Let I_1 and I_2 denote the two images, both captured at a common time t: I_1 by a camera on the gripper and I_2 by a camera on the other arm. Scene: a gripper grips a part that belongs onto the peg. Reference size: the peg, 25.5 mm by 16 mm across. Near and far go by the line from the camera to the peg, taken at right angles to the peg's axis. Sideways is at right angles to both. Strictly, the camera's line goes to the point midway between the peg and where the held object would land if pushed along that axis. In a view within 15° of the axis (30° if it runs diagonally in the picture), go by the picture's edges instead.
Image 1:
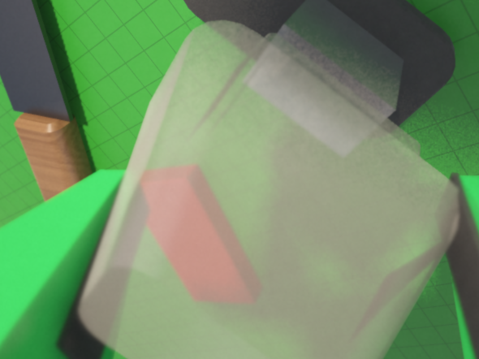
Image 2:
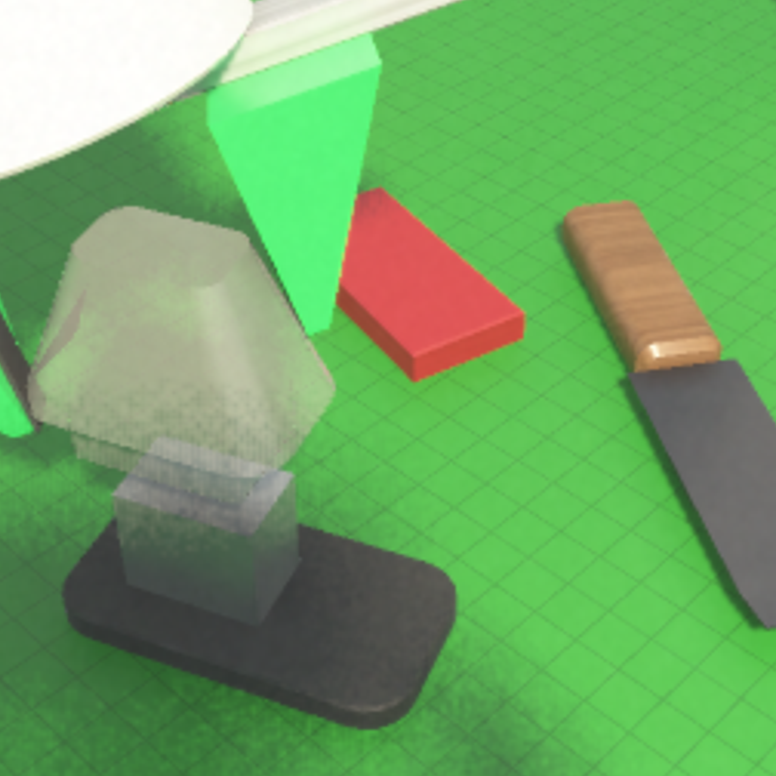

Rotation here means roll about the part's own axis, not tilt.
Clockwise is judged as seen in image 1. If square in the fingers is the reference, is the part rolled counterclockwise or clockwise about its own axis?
clockwise
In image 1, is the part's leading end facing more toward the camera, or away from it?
away
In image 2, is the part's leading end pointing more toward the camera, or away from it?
away
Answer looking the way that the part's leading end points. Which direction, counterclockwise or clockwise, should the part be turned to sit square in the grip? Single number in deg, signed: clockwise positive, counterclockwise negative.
-33
